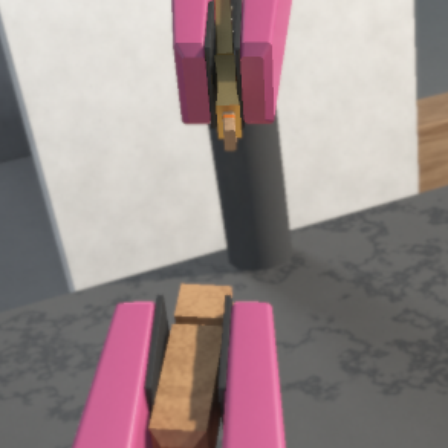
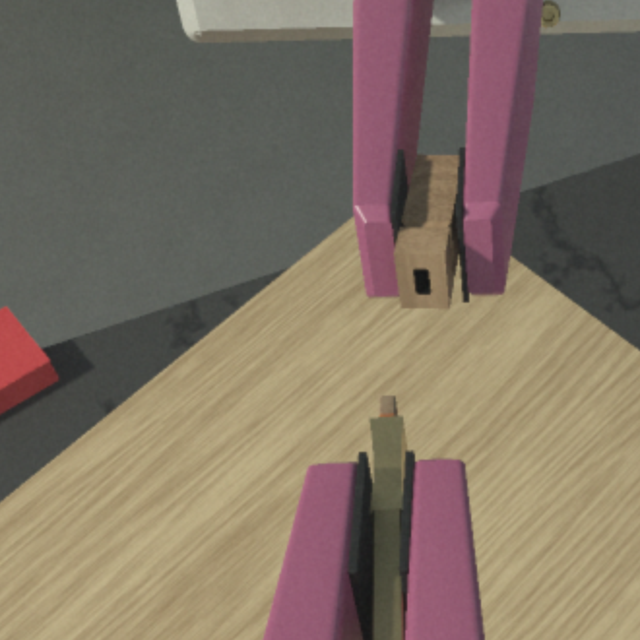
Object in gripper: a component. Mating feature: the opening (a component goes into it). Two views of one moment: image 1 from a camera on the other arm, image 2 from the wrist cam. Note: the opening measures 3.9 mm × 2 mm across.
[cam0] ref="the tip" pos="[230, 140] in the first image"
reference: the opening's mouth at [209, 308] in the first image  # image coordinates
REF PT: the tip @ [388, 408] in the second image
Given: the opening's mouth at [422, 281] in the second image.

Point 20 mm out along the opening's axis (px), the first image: [228, 208]
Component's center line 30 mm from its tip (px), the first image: [224, 30]
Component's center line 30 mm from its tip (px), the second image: [391, 632]
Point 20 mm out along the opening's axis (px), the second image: [400, 387]
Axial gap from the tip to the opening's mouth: 29.0 mm
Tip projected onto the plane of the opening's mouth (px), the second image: [422, 247]
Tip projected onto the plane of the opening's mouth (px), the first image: [201, 279]
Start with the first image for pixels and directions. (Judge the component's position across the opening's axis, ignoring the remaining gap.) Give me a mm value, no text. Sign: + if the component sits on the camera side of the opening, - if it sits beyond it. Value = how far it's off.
4.7
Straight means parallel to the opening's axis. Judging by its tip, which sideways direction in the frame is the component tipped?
Right
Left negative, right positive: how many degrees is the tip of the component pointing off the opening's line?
9°
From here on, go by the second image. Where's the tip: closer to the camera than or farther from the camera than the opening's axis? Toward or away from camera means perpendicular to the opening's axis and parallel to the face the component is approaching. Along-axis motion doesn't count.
Closer
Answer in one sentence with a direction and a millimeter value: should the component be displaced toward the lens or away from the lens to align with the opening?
It should be displaced 4.9 mm away from the lens.
